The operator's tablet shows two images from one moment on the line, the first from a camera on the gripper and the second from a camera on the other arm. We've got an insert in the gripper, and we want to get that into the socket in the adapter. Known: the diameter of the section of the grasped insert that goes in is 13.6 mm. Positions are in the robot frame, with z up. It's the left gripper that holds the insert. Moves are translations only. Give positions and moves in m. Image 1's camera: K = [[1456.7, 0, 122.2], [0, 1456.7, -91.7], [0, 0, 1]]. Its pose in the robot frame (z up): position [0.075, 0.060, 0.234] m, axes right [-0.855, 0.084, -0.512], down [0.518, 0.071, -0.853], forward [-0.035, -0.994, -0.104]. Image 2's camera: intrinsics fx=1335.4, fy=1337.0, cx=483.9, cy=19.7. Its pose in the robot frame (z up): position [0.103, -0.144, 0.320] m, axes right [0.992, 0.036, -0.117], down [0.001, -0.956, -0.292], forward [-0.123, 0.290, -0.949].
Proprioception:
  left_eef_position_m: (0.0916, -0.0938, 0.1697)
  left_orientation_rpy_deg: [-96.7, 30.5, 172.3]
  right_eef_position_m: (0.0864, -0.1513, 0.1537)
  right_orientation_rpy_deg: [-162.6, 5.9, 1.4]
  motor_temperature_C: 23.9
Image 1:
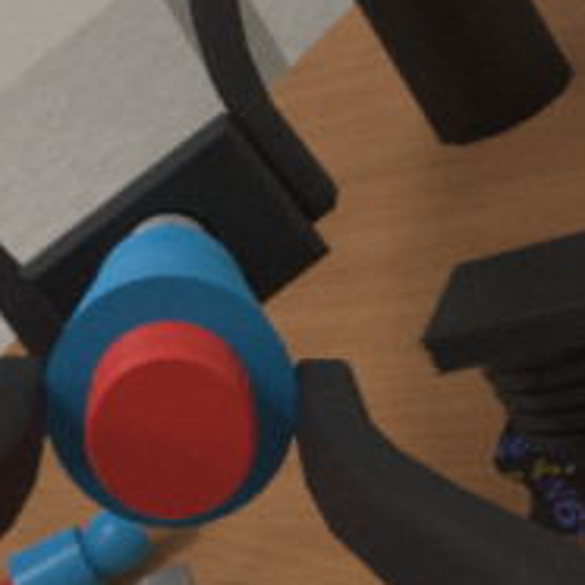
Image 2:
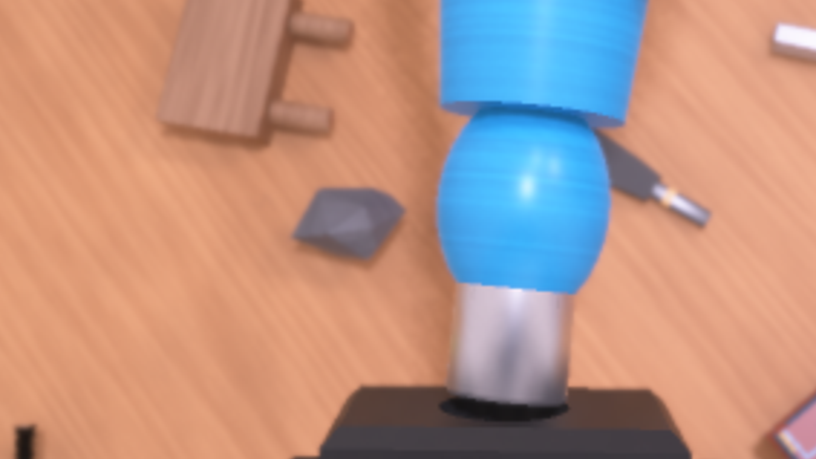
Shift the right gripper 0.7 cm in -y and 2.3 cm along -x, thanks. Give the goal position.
(0.0634, -0.1583, 0.1537)
